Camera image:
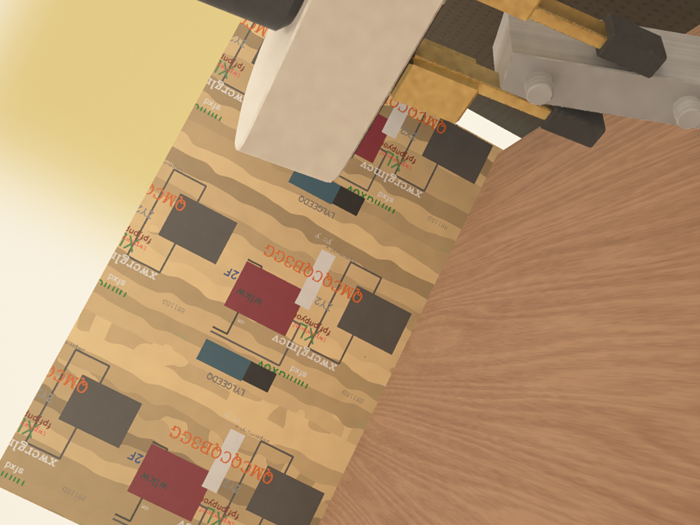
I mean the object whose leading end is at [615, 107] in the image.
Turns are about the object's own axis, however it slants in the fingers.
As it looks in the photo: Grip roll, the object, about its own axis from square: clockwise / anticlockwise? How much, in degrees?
anticlockwise, 15 degrees
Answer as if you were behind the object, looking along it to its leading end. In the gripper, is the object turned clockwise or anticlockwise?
clockwise
